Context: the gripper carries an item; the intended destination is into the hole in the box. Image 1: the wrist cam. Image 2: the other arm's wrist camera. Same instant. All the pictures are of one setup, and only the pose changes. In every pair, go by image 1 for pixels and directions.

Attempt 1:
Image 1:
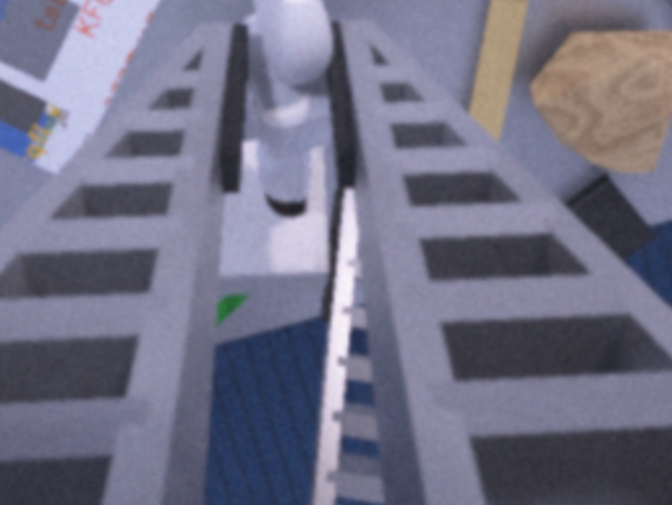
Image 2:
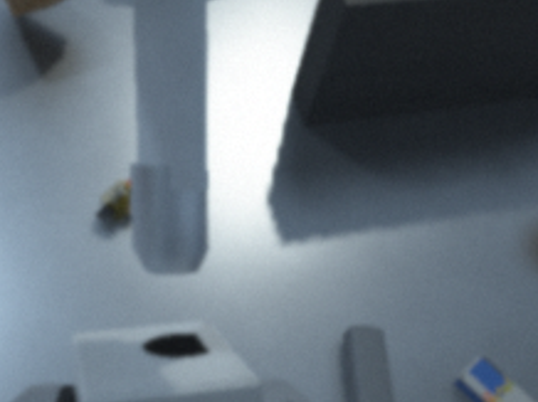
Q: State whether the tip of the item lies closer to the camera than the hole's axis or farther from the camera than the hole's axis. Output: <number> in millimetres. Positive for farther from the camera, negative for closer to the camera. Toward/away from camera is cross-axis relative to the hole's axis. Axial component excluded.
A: -2
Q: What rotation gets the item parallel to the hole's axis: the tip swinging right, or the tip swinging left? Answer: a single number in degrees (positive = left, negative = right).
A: -1
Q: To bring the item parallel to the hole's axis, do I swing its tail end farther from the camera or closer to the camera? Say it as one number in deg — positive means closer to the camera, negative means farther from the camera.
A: 0
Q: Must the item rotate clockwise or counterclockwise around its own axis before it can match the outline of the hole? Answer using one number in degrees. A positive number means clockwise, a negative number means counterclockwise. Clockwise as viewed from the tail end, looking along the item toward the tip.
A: 16

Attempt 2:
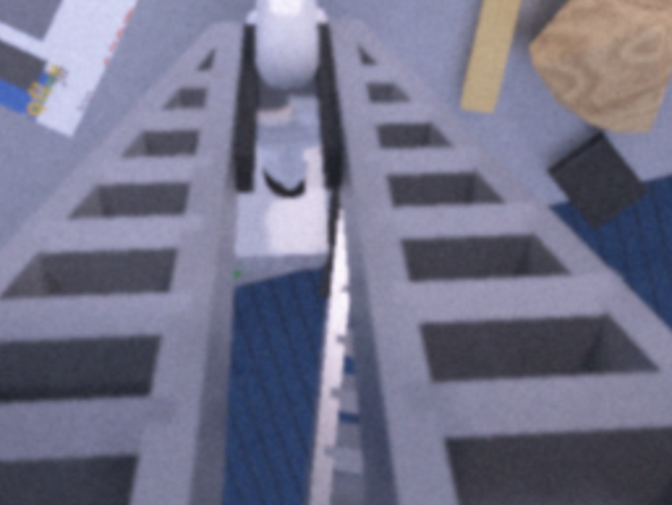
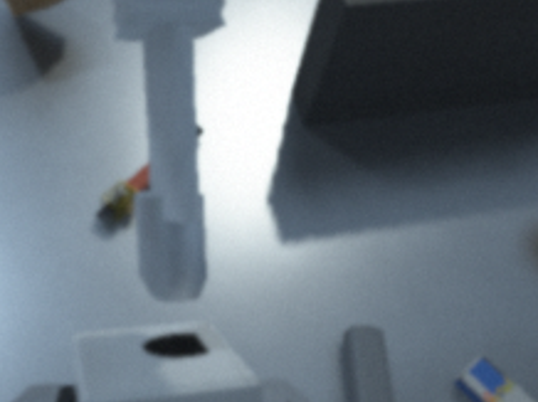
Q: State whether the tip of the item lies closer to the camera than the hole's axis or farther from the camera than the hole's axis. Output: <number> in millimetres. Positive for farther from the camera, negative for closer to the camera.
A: 0
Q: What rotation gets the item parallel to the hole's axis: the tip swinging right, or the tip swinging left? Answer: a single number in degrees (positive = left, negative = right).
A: 0
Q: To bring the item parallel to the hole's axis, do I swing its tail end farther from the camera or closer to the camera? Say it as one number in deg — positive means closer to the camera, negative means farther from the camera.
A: 0
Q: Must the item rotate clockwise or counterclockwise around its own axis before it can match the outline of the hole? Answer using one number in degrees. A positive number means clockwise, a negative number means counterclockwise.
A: 0

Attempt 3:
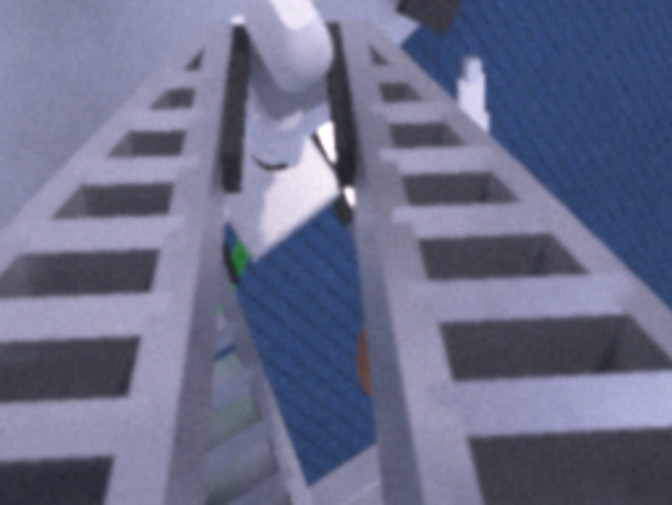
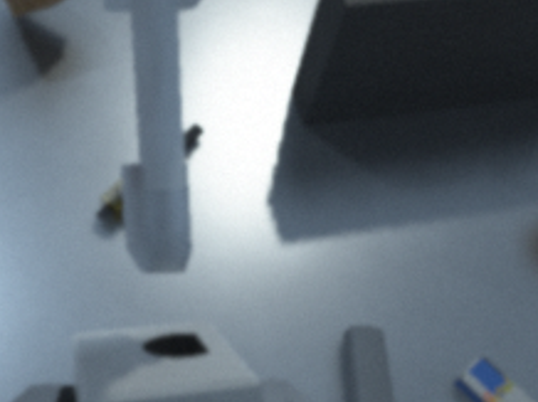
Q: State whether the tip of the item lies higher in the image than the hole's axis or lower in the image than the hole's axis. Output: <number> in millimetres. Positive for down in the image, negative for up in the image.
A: 2
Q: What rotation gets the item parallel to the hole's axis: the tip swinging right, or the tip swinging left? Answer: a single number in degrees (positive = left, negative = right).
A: 1
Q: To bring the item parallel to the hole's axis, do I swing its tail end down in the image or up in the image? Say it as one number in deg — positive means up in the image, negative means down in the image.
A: -1
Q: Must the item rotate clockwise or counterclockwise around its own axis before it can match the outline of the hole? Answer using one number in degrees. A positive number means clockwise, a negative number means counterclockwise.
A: -6

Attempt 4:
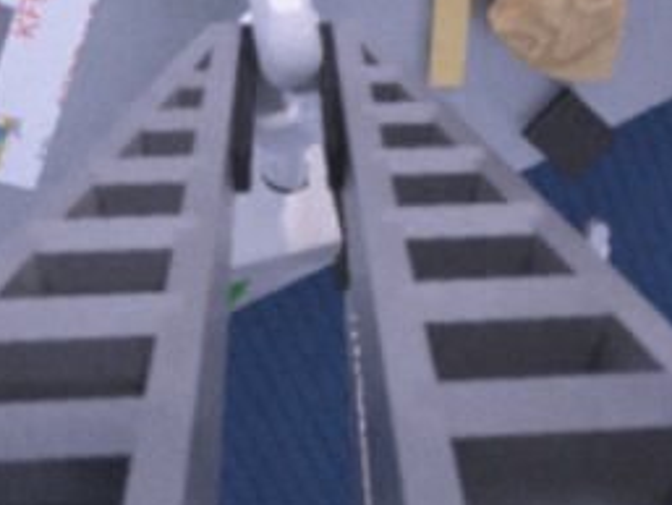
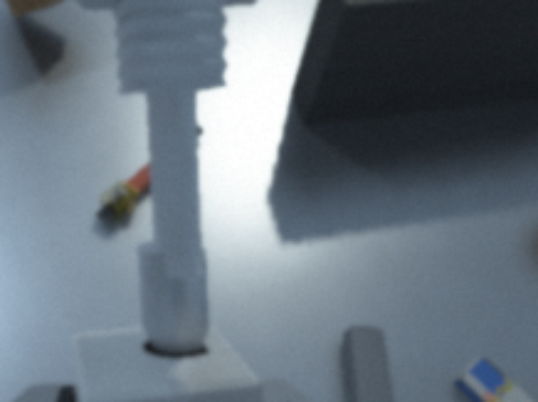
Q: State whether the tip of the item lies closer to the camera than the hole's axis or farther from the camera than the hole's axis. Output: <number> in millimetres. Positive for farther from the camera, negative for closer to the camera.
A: 0
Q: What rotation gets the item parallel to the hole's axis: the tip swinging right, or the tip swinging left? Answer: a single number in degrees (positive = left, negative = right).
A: 0
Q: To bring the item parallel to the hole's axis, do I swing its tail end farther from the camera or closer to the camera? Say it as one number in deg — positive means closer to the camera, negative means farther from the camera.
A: 0
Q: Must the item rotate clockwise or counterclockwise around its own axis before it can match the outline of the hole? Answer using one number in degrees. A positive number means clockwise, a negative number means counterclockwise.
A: 0
